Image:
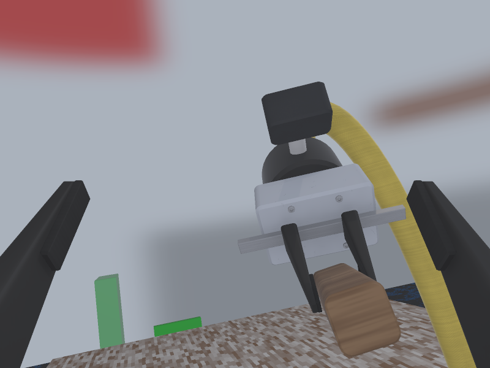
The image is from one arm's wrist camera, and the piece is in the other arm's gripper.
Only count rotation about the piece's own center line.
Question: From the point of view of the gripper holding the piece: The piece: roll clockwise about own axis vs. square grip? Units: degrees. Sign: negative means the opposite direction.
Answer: +7
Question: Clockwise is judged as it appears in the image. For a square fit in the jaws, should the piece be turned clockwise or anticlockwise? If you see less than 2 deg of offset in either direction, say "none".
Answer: Clockwise
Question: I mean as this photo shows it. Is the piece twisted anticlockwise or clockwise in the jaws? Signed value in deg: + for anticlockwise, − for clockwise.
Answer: +7
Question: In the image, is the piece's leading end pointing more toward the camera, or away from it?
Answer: Toward
